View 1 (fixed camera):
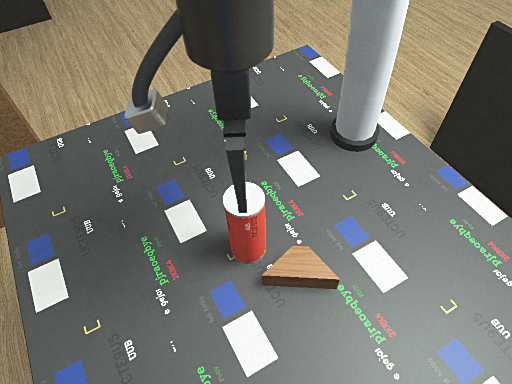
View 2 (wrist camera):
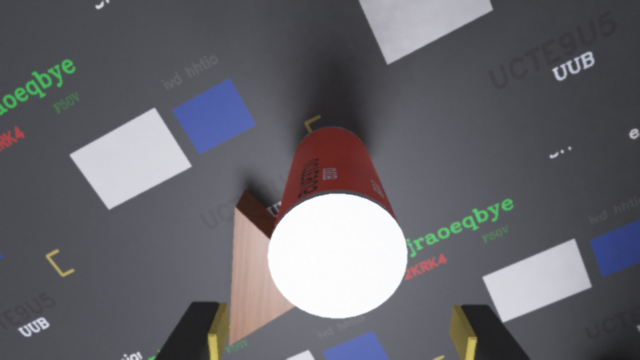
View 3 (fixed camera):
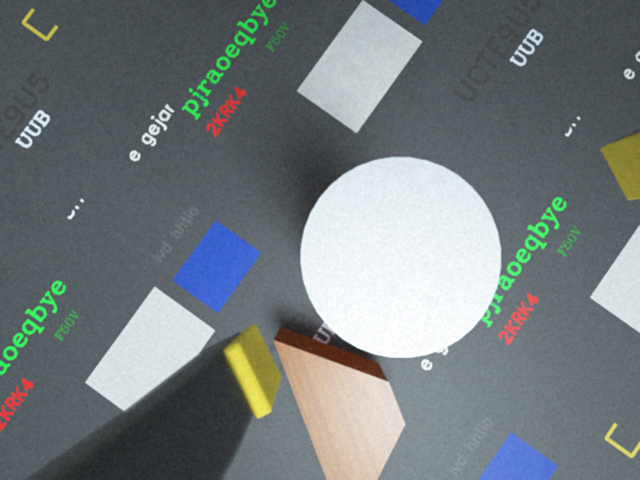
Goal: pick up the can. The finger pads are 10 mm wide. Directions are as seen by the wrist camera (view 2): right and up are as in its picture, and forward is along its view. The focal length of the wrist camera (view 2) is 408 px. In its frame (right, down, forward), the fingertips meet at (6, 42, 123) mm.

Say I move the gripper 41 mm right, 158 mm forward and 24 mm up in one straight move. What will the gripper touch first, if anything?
The can
